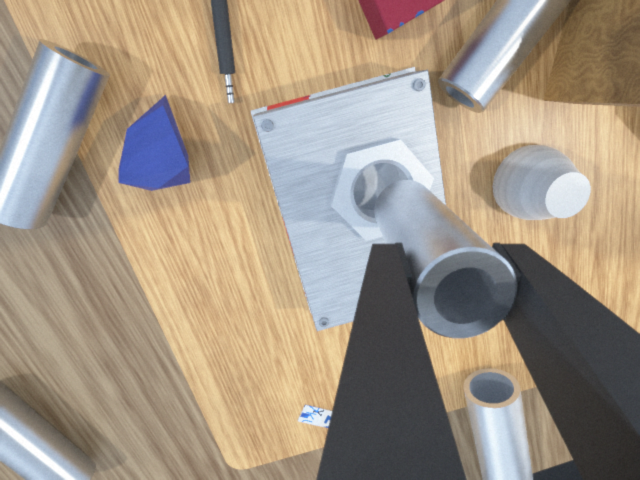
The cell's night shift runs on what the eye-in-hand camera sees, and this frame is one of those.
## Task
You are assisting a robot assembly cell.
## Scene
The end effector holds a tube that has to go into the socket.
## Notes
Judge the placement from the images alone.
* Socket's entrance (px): [382, 192]
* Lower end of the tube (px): [404, 209]
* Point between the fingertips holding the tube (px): [442, 264]
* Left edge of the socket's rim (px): [354, 193]
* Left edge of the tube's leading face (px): [374, 209]
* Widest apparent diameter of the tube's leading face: 61 px
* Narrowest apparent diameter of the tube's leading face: 56 px
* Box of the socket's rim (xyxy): [354, 163, 410, 219]
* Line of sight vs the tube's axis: 20 deg
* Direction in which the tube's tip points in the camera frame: [0.00, -0.35, 0.94]
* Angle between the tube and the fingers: 13 deg
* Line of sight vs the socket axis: 20 deg
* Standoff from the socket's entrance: 13.2 mm
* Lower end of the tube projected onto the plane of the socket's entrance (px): [396, 202]
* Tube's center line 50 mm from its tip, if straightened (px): [447, 248]
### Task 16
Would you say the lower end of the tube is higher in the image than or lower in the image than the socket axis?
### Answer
Lower
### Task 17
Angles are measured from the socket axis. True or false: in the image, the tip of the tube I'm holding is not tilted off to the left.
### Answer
True
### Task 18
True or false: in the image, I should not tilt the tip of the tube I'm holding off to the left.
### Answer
False
